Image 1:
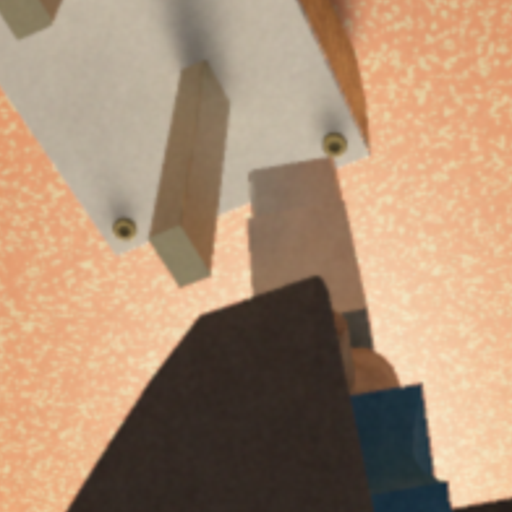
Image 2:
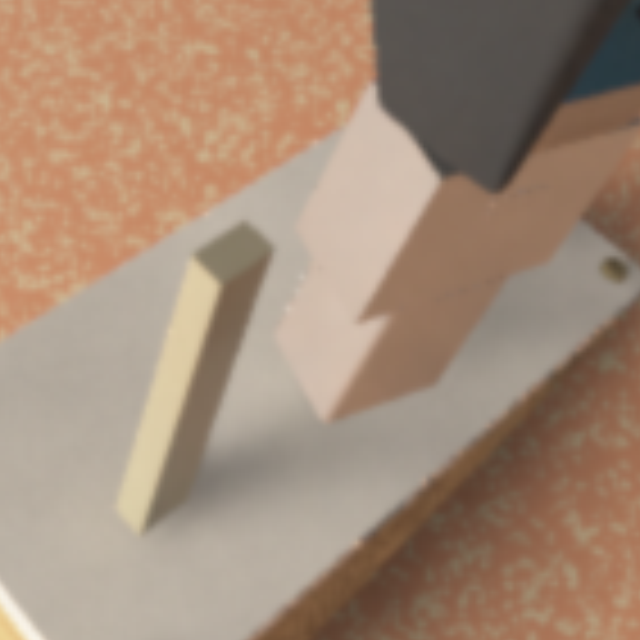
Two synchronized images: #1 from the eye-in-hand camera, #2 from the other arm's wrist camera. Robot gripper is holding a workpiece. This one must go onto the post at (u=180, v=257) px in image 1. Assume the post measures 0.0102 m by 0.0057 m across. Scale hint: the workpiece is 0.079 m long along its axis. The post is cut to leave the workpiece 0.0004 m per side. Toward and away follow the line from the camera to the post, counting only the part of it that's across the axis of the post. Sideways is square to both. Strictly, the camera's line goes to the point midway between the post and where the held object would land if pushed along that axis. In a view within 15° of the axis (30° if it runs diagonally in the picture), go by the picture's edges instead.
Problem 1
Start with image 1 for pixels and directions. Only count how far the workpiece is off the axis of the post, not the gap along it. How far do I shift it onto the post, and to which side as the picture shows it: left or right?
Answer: 17.5 mm to the left
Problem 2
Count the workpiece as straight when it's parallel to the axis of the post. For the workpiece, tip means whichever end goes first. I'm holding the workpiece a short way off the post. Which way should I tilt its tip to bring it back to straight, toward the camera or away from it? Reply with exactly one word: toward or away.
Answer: toward
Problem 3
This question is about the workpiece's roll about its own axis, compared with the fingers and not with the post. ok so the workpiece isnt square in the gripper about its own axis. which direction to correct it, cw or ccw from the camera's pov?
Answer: ccw
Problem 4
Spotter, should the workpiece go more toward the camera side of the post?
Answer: No
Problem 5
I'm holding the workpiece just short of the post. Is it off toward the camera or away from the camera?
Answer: It's off toward the camera.
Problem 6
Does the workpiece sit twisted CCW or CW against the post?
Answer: It sits twisted 15° CW.
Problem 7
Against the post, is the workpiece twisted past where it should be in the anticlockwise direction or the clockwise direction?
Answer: clockwise
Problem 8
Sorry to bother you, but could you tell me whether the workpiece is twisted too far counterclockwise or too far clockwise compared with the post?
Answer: Clockwise
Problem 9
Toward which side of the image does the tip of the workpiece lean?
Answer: Left
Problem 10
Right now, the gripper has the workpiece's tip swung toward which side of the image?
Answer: Left
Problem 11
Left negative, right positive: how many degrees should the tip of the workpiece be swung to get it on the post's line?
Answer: 4°
